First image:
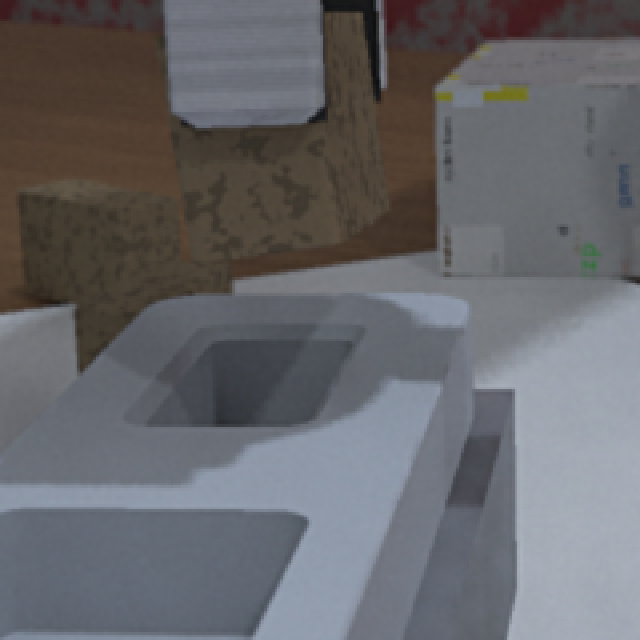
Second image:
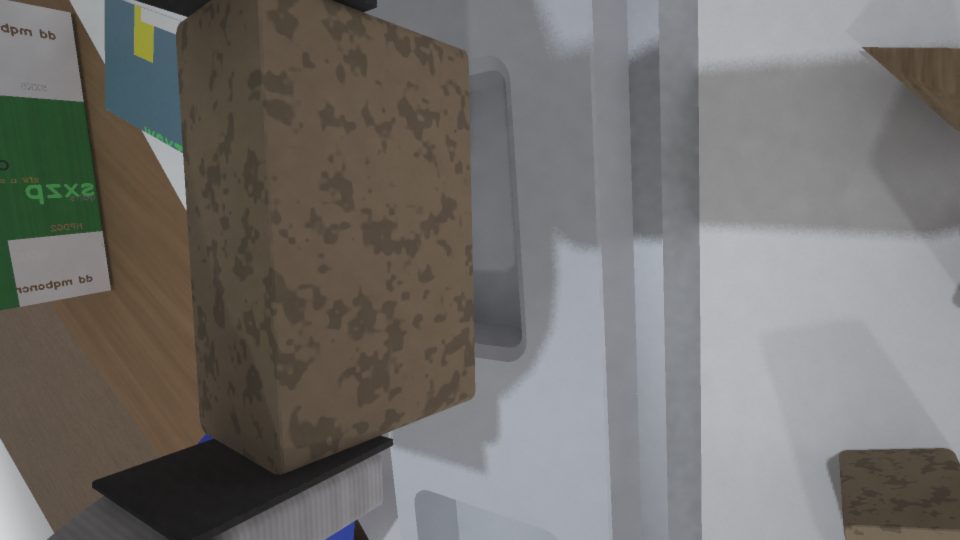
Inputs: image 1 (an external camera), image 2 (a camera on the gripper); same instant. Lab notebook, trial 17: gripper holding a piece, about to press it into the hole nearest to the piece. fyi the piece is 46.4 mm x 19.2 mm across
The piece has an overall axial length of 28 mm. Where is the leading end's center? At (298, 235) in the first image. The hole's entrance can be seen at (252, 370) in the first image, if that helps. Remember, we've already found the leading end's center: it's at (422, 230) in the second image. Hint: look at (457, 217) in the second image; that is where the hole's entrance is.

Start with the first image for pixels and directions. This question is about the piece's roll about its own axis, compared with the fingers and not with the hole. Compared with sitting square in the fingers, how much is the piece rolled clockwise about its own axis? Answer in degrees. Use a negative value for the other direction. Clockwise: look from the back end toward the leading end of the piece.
0.0
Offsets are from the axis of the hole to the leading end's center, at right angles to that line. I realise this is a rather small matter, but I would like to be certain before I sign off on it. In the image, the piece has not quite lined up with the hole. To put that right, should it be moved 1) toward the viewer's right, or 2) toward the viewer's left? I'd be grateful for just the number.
2
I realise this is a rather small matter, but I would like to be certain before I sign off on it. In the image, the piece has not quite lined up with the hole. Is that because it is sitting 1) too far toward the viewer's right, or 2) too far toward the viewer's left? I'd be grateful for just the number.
1
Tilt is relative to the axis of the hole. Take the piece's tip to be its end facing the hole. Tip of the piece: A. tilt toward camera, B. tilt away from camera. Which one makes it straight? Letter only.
B
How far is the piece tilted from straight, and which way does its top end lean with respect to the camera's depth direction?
7.1 degrees, top end away from the camera
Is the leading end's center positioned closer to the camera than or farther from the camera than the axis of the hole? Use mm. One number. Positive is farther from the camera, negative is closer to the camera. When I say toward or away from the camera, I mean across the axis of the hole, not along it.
-1.7
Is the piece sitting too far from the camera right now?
No
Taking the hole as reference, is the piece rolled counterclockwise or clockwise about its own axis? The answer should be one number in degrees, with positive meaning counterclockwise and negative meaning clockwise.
0.3
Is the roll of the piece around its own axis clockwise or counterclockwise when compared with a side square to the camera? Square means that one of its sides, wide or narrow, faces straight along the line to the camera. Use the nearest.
Clockwise
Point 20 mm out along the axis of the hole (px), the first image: (244, 225)
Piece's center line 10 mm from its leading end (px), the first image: (286, 159)
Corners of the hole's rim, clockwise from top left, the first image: (212, 327), (355, 327), (299, 422), (133, 421)
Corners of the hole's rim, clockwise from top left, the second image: (399, 88), (498, 65), (517, 352), (424, 340)
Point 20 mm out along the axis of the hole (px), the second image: (379, 230)
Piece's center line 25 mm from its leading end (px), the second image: (249, 233)
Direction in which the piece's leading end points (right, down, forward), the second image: [0.65, -0.07, 0.76]
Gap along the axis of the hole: 18.7 mm
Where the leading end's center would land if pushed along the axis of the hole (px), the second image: (491, 218)
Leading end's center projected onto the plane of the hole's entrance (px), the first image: (304, 371)
